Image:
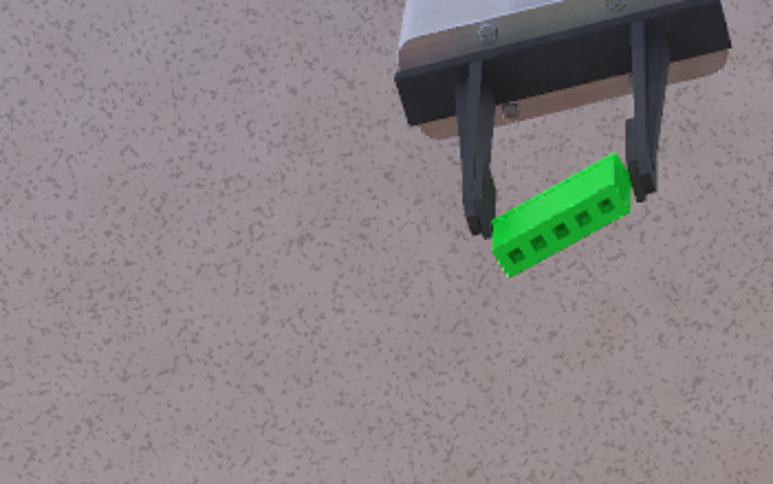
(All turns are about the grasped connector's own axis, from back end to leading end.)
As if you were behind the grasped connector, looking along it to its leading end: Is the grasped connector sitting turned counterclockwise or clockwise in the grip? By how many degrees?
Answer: 16° clockwise
